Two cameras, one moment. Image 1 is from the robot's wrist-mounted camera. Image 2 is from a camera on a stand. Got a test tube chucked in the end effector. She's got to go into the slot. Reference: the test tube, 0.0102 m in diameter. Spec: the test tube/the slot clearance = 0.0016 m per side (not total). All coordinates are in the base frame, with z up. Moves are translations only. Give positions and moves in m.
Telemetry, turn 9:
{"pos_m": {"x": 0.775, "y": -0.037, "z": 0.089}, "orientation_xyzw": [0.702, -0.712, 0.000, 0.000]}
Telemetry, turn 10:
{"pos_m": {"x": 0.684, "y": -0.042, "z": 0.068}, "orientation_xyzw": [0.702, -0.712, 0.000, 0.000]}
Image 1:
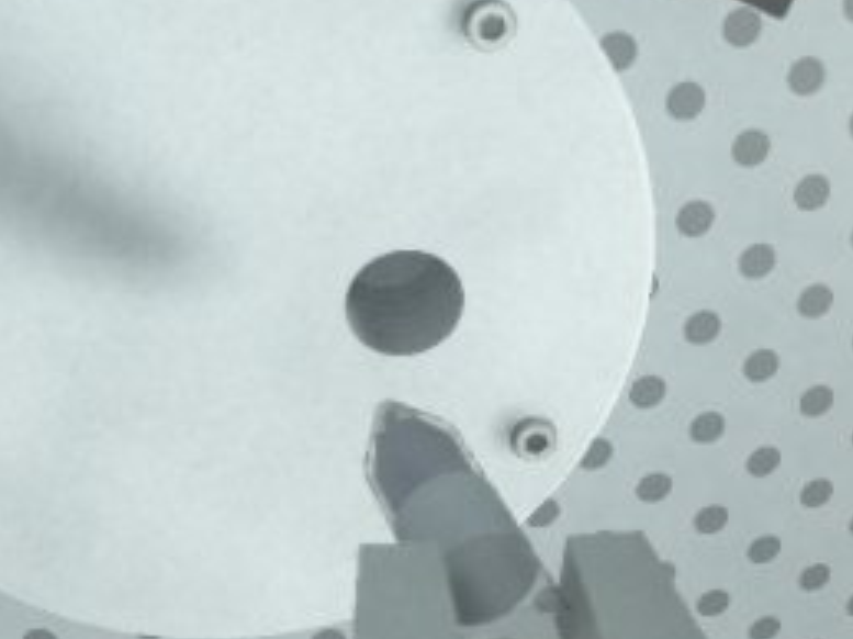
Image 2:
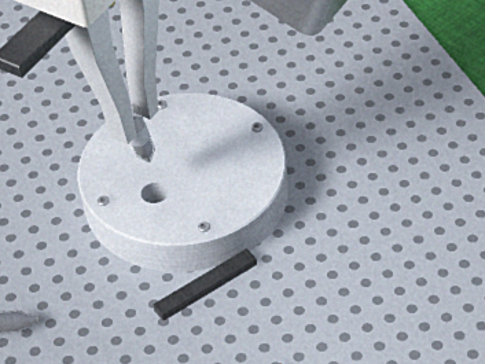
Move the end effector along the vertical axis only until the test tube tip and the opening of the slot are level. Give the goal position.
{"x": 0.684, "y": -0.042, "z": 0.051}

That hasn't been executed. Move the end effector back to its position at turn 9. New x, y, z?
{"x": 0.775, "y": -0.037, "z": 0.089}
